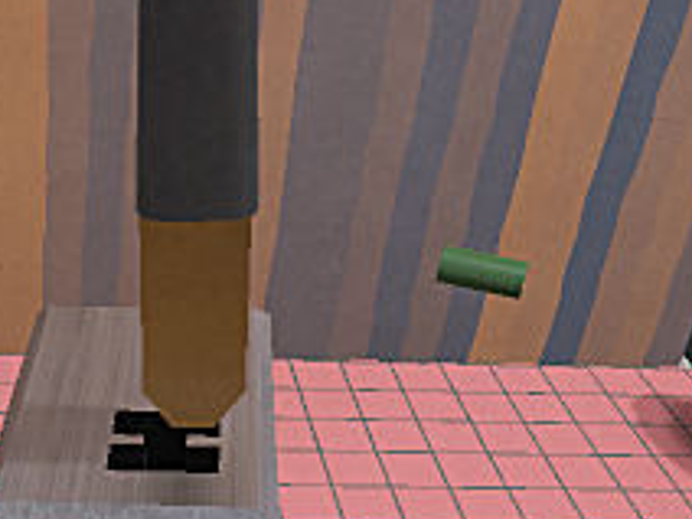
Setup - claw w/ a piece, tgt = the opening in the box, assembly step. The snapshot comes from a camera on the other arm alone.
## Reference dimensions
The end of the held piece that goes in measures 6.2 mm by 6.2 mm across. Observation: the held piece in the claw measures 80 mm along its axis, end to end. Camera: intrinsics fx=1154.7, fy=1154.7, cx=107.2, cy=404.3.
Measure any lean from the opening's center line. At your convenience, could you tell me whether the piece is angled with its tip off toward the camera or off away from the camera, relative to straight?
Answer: Toward

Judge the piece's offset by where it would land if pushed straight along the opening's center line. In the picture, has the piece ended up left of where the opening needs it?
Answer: No
